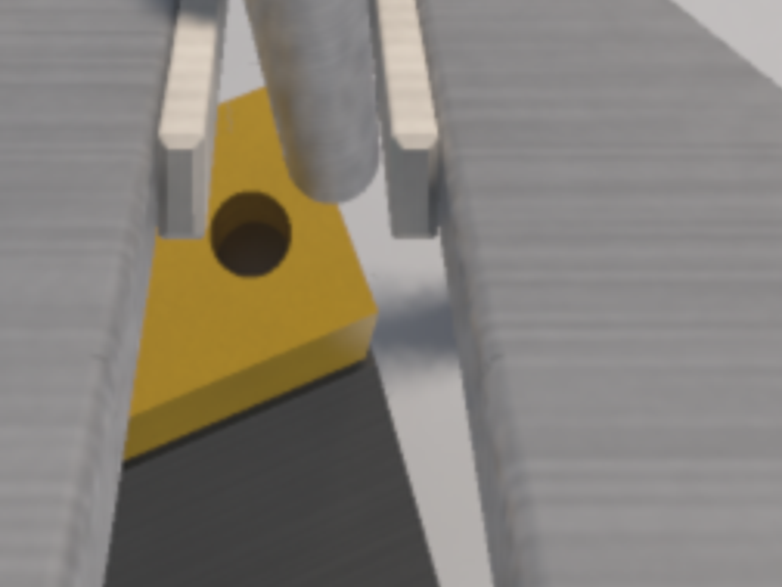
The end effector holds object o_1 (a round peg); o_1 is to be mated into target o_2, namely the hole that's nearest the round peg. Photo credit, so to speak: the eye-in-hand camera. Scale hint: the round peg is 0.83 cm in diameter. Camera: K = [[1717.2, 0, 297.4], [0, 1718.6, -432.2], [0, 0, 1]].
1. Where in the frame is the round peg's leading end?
[332, 154]

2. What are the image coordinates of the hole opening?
[250, 233]

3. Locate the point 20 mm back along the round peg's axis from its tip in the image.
[321, 88]

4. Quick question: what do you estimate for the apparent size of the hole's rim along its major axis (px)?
88

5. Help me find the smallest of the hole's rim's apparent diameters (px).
82

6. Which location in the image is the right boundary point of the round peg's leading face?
[379, 153]

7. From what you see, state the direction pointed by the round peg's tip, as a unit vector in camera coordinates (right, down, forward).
[0.06, 0.54, 0.84]

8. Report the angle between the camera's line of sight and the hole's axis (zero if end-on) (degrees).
9

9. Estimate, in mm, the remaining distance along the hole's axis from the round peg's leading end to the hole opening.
Unclear from nearly end-on: probably 27 to 48 mm. A side view would help.

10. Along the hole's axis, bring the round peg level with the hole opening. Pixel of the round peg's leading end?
[325, 237]

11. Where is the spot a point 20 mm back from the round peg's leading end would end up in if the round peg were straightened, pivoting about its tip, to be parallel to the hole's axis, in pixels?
[336, 99]

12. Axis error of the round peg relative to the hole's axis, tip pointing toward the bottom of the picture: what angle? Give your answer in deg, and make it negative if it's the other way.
2

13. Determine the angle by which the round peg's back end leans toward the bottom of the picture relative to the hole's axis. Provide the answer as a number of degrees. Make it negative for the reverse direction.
-2

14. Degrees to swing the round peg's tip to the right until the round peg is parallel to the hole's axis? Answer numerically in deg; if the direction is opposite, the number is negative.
-3

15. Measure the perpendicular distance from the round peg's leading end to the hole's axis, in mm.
8.1
